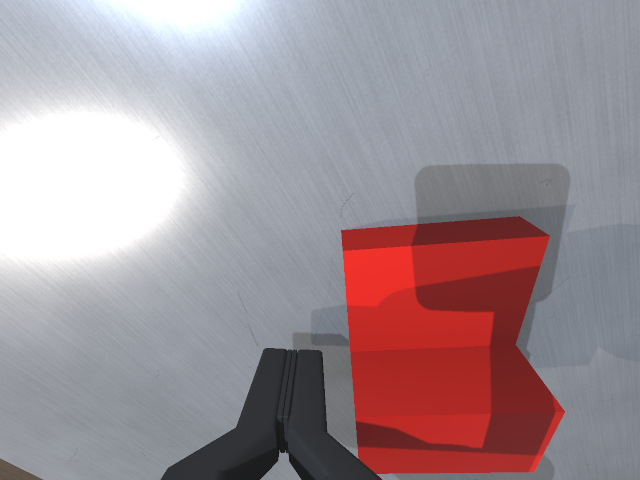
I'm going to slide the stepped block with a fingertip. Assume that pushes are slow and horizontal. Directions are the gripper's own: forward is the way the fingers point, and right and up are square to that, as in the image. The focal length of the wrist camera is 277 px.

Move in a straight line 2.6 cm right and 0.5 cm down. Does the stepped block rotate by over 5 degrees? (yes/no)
yes

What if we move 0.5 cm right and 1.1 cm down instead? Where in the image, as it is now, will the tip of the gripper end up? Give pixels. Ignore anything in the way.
(306, 386)

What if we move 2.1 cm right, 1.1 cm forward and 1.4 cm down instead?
(345, 368)
